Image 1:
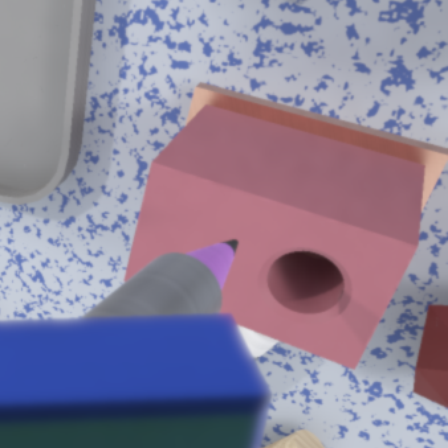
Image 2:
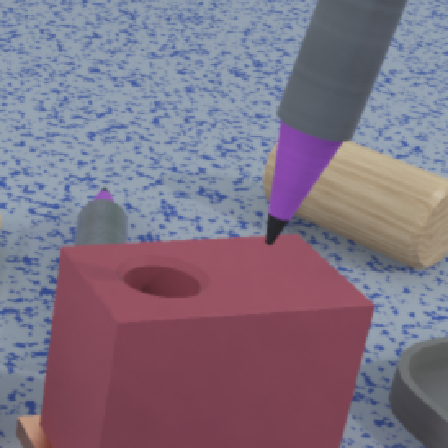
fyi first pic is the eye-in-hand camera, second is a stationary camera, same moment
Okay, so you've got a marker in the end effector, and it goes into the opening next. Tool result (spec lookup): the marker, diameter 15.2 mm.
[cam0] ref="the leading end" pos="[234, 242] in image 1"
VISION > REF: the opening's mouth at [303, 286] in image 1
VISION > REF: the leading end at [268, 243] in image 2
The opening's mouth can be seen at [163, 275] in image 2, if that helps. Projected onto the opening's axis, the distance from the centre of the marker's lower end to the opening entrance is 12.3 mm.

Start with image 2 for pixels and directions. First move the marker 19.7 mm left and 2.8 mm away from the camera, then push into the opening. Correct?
No. Swing the marker's rear end 9 degrees left, pivoting on its leading end. Then make that move, and push it straight in.
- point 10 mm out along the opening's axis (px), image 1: [295, 309]
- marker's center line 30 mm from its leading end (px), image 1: [171, 301]
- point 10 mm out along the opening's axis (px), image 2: [170, 232]
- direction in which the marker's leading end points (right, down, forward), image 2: [-0.23, 0.85, 0.47]
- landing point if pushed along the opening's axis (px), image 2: [257, 298]
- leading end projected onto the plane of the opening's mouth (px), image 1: [248, 217]
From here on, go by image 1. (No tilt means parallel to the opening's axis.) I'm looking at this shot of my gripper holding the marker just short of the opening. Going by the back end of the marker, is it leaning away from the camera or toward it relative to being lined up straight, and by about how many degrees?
Toward the camera, 3°
